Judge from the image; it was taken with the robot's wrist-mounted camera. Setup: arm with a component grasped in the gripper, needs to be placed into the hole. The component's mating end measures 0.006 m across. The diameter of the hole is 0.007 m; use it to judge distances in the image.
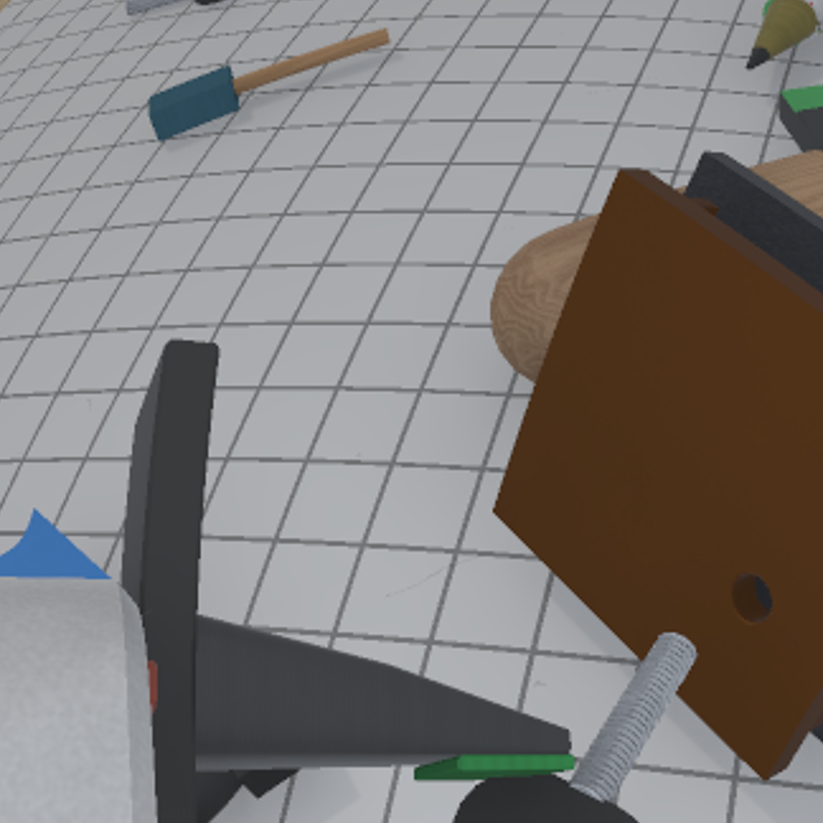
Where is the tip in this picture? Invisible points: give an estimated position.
(677, 647)
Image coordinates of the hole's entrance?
(750, 598)
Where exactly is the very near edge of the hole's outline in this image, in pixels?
(768, 591)
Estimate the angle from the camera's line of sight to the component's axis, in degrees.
55
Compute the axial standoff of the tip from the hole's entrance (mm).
11
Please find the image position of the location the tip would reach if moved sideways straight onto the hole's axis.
(699, 619)
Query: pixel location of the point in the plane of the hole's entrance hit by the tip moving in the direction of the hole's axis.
(728, 625)
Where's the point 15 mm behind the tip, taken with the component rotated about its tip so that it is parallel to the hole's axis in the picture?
(597, 681)
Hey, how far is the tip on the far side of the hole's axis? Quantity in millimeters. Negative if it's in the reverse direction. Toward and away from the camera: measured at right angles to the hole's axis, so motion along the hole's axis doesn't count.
6
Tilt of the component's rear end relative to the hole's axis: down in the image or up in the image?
Down
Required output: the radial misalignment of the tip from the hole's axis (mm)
6
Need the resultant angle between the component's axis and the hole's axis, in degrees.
29
